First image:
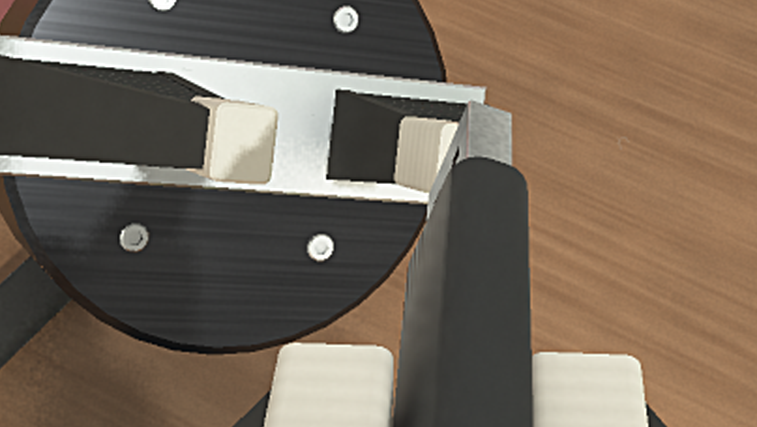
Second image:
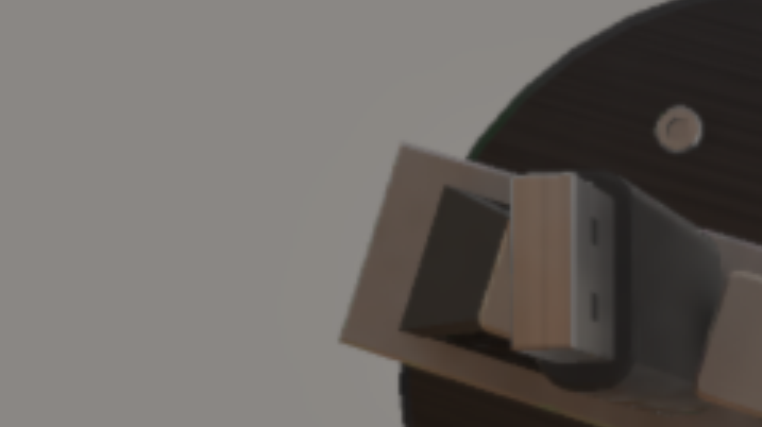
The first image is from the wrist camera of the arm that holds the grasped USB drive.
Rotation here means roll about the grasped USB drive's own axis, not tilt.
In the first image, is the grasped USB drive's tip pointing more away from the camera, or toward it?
Away
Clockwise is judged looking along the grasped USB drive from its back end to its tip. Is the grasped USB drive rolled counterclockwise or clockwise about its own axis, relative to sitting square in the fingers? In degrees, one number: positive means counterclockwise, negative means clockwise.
-18
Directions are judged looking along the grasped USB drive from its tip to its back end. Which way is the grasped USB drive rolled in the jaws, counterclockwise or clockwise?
Counterclockwise
